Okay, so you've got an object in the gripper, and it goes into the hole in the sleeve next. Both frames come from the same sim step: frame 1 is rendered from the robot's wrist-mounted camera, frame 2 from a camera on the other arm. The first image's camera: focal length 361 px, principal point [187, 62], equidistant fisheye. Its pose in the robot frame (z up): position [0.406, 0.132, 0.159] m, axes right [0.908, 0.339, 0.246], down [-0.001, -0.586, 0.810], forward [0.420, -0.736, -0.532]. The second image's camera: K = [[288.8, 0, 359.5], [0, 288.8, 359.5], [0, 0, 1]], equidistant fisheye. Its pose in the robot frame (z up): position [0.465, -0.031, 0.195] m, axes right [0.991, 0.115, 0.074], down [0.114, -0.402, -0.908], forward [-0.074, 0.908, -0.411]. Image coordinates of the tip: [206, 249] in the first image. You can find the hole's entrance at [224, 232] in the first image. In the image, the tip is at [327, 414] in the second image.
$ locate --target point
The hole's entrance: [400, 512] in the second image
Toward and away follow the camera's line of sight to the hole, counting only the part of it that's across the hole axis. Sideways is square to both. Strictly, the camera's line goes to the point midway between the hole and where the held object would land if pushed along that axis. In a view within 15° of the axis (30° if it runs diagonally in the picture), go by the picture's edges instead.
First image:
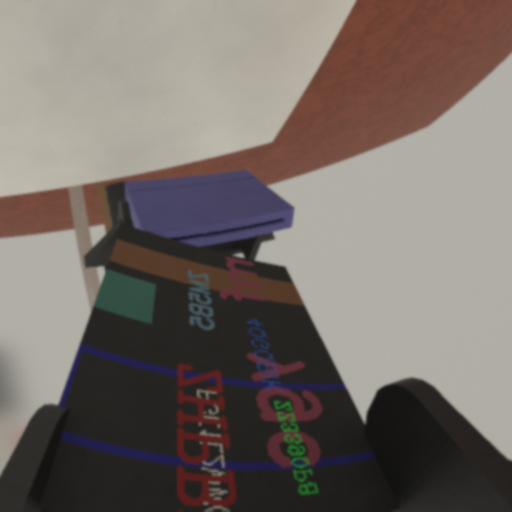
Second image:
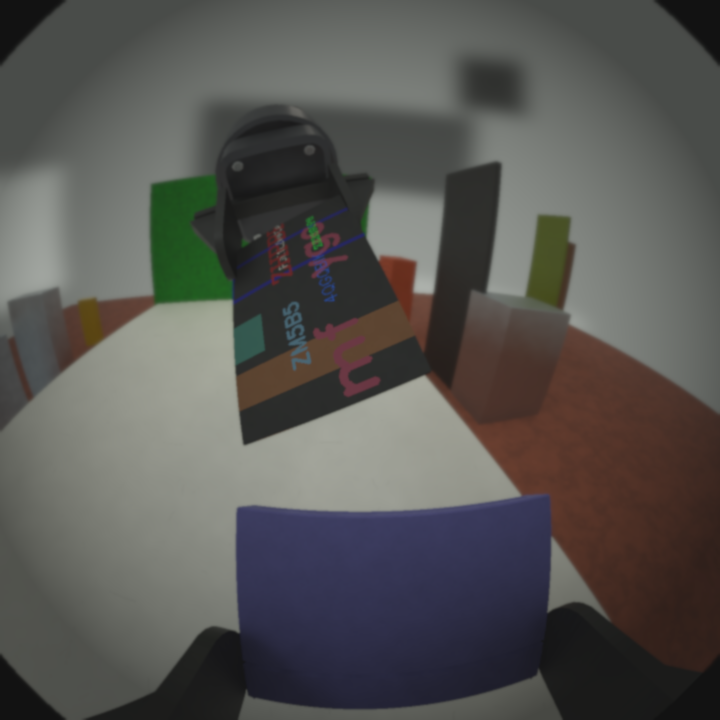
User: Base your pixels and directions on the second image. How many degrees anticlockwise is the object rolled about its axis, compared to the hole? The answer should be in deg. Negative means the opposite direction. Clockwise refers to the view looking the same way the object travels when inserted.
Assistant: -19

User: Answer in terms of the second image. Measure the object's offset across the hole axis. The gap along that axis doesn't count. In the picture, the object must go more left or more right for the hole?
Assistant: More right

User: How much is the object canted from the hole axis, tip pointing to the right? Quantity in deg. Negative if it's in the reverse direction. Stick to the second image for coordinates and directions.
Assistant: 16

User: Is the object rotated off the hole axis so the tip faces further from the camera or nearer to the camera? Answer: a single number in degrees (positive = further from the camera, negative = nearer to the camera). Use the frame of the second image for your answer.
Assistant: -5

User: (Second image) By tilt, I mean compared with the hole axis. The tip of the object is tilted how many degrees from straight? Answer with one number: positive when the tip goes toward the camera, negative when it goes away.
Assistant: +5°

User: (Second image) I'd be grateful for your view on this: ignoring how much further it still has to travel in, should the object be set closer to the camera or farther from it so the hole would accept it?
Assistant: closer

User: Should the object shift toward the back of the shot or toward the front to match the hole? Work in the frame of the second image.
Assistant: Toward the front

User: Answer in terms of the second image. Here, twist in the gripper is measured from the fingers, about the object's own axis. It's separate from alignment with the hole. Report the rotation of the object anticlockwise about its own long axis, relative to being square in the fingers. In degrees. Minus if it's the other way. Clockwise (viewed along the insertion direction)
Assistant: -19
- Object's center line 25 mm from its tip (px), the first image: [213, 297]
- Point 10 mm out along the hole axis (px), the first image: [235, 245]
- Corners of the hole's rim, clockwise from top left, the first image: [156, 240], [283, 218], [283, 221], [156, 243]
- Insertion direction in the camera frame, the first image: [-0.29, -0.08, 0.95]
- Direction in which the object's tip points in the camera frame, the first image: [-0.01, -0.01, 1.00]
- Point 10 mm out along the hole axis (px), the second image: [399, 463]
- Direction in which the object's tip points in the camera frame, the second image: [0.28, 0.83, -0.48]
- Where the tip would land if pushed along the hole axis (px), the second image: [325, 508]
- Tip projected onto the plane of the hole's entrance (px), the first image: [185, 216]
